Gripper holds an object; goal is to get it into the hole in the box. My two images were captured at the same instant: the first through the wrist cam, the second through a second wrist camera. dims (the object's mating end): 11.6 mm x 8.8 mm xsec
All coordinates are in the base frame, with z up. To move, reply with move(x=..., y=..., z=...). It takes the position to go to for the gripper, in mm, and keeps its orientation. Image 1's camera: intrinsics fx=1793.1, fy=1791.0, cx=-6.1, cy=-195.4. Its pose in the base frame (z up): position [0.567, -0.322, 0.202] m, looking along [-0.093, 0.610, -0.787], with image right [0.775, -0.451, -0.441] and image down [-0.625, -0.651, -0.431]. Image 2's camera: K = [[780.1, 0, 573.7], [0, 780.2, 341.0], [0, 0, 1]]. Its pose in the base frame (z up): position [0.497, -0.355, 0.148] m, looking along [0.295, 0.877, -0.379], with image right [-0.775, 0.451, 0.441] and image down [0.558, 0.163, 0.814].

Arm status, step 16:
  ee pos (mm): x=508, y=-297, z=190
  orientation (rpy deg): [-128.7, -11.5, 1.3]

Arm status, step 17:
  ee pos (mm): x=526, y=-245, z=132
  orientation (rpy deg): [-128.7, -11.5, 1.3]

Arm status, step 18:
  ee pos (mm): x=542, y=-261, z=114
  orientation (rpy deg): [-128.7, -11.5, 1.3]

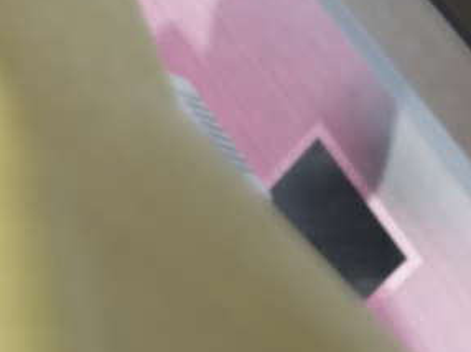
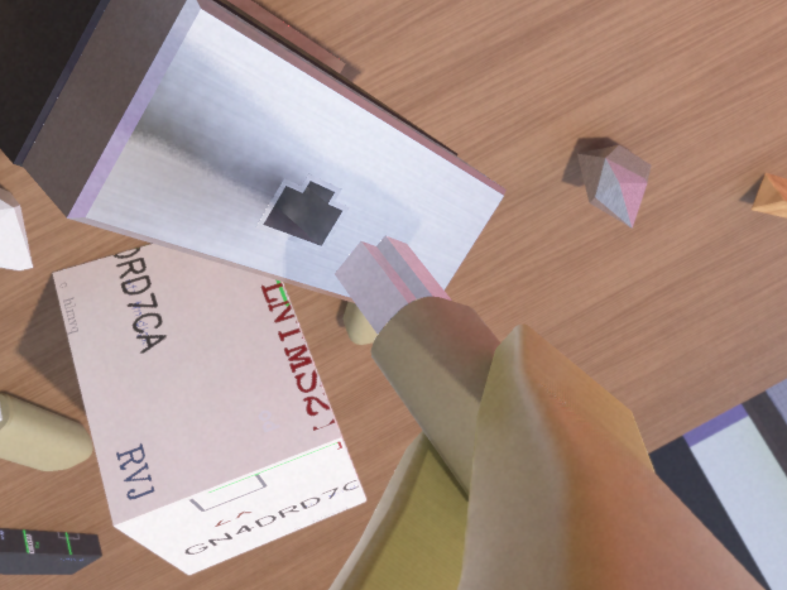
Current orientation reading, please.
[-128.7, -11.5, 1.3]

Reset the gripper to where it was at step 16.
move(x=508, y=-297, z=190)

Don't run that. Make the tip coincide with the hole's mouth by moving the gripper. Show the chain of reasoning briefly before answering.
Now at x=542, y=-261, z=114
Move by x=5, y=-5, z=-11
x: 542 + 5 = 547
y: -261 - 5 = -266
z: 114 - 11 = 103
Answer: move(x=547, y=-266, z=103)
